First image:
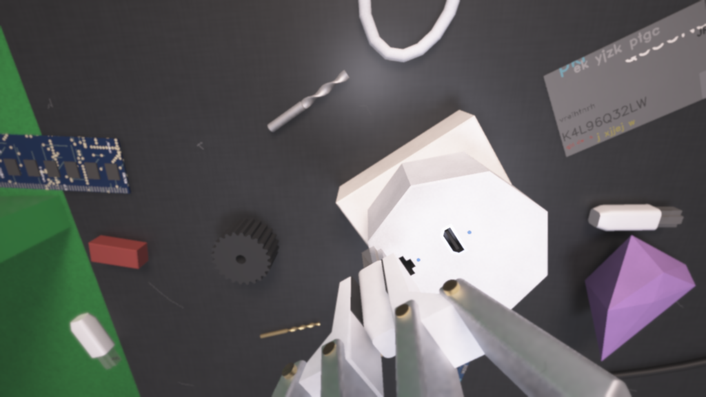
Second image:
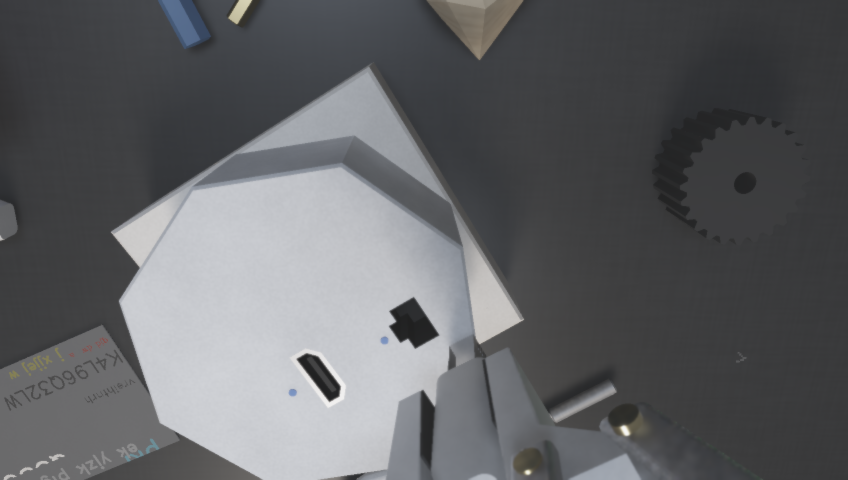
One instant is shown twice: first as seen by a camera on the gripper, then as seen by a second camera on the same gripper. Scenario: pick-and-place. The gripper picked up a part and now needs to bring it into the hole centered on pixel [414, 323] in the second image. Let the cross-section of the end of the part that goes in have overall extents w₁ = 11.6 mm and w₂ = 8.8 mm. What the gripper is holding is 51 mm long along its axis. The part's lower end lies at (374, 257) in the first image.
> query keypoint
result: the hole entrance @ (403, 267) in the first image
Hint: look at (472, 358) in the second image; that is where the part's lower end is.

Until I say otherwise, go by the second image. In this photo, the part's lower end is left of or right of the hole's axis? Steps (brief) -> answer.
Leading end at (472, 358), hole at (414, 323)
Gap along the axis ≈ 3.1 mm
Pushed straight in, it lands at (471, 352)
Its miss has a component of 52.5 px right
Scale that way ≈ 4.09 px/mm
Offset = 52.5 / 4.09 = 12.8 mm
Answer: Right

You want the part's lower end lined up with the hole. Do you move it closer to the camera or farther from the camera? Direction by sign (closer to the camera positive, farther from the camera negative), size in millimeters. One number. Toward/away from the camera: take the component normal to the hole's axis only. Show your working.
The second image: leading end at (472, 358), hole at (414, 323)
The first image: leading end at (374, 257), hole at (403, 267)
Let g be the gap along the axis, d the offset away from the second image's camera, and s the offset to the right in the second image
s ≈ 12.8 mm
In the second image it looks 9.1 mm out along the axis: 0.44 g + 0.9 d - 0.09 s = 9.1
In the first image it looks -6.8 mm out along the axis: 0.55 g - 0.83 d - 0.03 s = -6.8
Solving: g = 3.2 mm, d = 9.8 mm
Answer: 9.8

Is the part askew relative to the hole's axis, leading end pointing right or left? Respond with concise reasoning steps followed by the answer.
Leading end at (472, 358)
30 mm back along its center line: (476, 430)
If it were straight, that would be at (489, 433)
The difference has a component of 12.4 px left
At about 5.09 px/mm, that's 12.4 / 5.09 = 2.4 mm
Its rear end leans asin(2.4 / 30) = 5° that way, so its leading end points right
Answer: Right

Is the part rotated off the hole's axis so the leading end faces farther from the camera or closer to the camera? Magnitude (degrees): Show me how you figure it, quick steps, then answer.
If it were straight, the part would be seen about 30° from end-on
It's seen about 28° from end-on
Its rear end leans 30 - 28 = 2° closer to the camera, so its leading end points farther from the camera
Answer: Farther, 2 degrees

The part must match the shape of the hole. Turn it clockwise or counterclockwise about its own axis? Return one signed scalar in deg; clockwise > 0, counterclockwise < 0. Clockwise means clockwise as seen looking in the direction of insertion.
-1

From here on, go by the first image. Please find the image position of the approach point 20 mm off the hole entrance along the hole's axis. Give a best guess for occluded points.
(408, 293)

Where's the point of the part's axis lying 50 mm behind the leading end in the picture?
(390, 340)

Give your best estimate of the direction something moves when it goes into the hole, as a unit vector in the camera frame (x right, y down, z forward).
[0.04, -0.36, 0.93]

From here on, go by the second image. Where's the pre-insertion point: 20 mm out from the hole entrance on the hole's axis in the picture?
(416, 364)

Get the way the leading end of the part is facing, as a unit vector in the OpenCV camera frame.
[0.05, -0.29, 0.96]

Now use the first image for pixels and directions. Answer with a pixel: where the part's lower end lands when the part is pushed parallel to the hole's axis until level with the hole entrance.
(373, 254)
